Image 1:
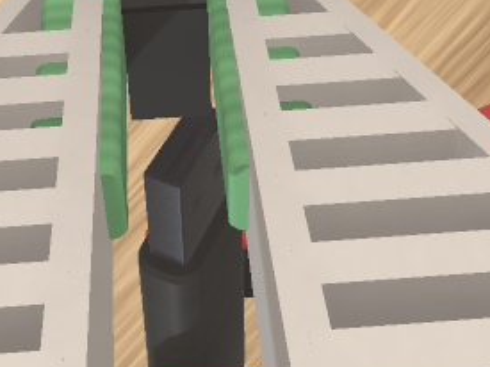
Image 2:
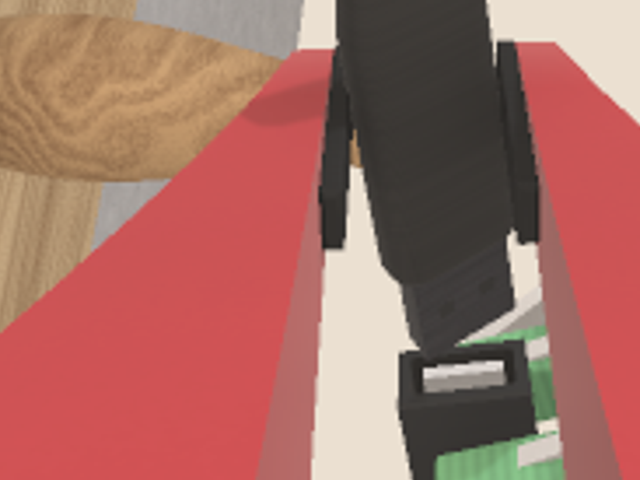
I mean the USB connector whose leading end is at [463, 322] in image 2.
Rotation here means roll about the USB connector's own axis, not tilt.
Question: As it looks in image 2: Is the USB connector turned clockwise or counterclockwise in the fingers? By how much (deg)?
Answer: Counterclockwise, 29.3°
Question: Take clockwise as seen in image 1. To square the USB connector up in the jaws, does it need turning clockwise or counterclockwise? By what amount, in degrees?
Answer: Counterclockwise, 29.3°
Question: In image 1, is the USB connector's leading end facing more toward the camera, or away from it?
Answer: Toward
